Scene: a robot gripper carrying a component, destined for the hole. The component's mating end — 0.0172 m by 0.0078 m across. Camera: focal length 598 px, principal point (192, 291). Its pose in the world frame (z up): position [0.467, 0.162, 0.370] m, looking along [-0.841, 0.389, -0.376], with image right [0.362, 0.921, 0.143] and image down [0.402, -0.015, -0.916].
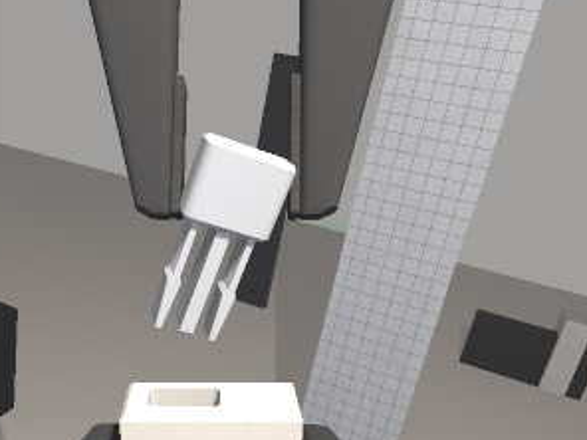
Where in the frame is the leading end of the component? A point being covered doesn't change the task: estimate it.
(183, 326)

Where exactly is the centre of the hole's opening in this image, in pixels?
(184, 397)

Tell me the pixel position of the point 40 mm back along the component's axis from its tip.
(242, 172)

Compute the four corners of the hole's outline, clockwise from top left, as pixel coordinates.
(149, 388), (220, 388), (220, 406), (146, 406)

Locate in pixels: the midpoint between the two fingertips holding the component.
(234, 216)

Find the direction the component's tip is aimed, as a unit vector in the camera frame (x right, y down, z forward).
[-0.33, 0.88, 0.34]

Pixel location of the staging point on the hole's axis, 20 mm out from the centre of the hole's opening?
(182, 325)

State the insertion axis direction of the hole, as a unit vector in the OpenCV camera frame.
[0.01, 0.94, 0.35]

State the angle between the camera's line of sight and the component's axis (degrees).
67°

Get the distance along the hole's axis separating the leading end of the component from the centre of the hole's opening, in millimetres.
19.5 mm

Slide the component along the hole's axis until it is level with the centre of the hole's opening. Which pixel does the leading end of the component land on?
(184, 396)

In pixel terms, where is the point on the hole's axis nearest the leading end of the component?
(182, 327)

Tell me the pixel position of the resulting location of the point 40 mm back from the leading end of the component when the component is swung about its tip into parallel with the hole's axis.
(179, 161)

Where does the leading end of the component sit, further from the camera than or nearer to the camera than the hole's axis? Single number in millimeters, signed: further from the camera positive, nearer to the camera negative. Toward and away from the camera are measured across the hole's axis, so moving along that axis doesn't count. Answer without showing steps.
0.4

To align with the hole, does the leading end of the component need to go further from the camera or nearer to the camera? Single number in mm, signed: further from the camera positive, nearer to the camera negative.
-0.4

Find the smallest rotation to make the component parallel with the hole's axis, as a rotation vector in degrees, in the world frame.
[19, -8, 1]

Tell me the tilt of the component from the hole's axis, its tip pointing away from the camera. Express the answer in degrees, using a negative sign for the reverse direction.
1

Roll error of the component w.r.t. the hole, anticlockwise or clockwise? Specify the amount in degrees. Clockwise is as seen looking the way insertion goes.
anticlockwise, 11°

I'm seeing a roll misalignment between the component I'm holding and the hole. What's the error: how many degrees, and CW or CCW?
11° CCW

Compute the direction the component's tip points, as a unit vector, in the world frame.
[-0.06, -0.19, -0.98]

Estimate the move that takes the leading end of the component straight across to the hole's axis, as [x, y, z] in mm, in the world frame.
[0.4, -0.2, 0.0]

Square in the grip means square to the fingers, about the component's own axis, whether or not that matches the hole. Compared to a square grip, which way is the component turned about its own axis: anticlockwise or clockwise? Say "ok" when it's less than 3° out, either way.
anticlockwise

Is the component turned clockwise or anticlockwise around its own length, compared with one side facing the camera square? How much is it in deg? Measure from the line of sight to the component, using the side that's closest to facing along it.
anticlockwise, 17°

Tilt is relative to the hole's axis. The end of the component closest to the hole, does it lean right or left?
It leans left.

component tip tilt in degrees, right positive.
-20
